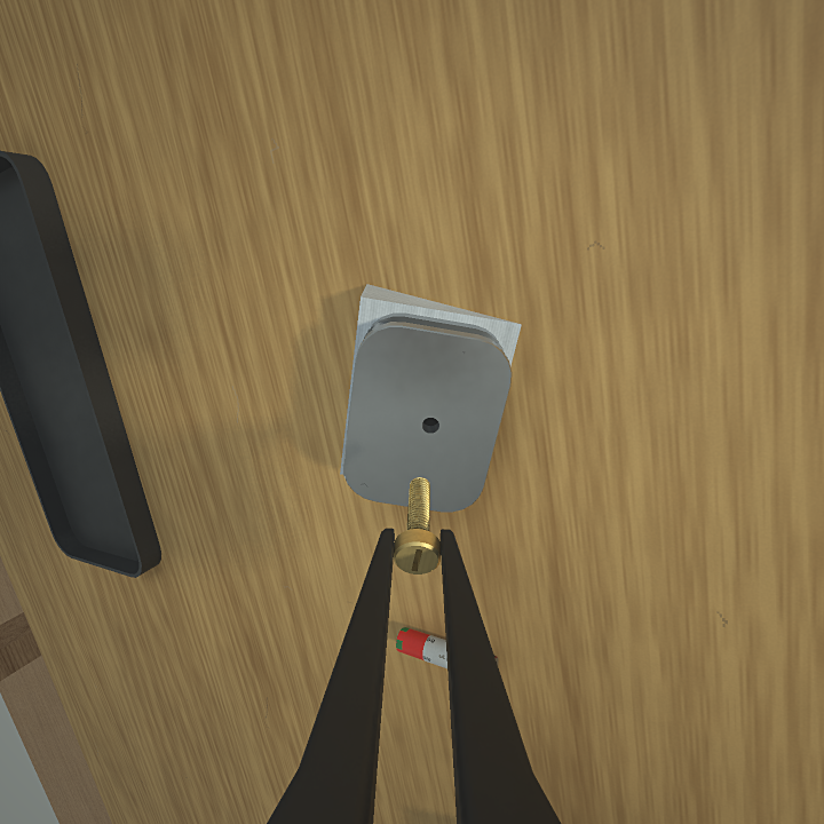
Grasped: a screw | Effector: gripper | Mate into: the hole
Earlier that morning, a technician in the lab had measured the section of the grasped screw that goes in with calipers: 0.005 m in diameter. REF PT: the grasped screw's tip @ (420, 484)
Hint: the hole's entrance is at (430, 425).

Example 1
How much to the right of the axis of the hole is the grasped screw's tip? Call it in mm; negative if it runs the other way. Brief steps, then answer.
Tip at (420, 484), hole at (430, 425)
Gap along the axis ≈ 36.5 mm
Pushed straight in, it lands at (422, 421)
Its miss has a component of 8.5 px to the left
Scale that way ≈ 3.22 px/mm
Offset = 8.5 / 3.22 = 2.6 mm
Answer: -2.6
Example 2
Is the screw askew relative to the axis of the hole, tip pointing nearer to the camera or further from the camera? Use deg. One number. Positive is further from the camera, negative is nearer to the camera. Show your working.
If it were straight, the screw would be seen about 32° from end-on
It's seen about 41° from end-on
Its back end leans 41 - 32 = 9° further from the camera, so its tip points nearer to the camera
Answer: -9
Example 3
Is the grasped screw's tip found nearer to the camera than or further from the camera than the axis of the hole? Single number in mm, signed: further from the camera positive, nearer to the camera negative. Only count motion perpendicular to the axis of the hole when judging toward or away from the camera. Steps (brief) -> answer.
Tip at (420, 484), hole at (430, 425)
Gap along the axis ≈ 36.5 mm
Pushed straight in, it lands at (422, 421)
Its miss has a component of 3.9 px nearer to the camera
Scale that way ≈ 2.92 px/mm
Offset = 3.9 / 2.92 = 1.3 mm
Answer: -1.3
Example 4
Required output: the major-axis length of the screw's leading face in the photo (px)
20 px
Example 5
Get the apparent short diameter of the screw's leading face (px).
15 px
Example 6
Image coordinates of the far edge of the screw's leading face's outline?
(420, 492)
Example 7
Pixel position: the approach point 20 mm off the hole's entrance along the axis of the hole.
(430, 456)
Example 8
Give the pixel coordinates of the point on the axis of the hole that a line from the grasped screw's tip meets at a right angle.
(431, 489)
